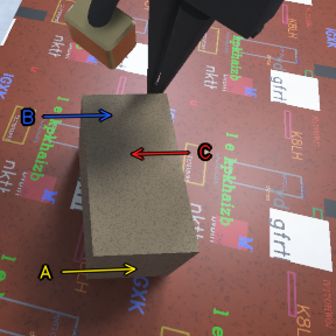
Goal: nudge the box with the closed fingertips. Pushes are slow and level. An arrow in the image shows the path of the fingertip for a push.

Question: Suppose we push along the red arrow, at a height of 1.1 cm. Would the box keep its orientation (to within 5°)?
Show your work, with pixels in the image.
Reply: The push goes from (188, 152) to (132, 154).
In the image, it goes mostly left.
The center of mass is at (126, 187). Projected to the push's height, it's at (120, 201).
The push's line passes above the center of mass.
Pushing left, above the center of mass, turns it counterclockwise.
Answer: No
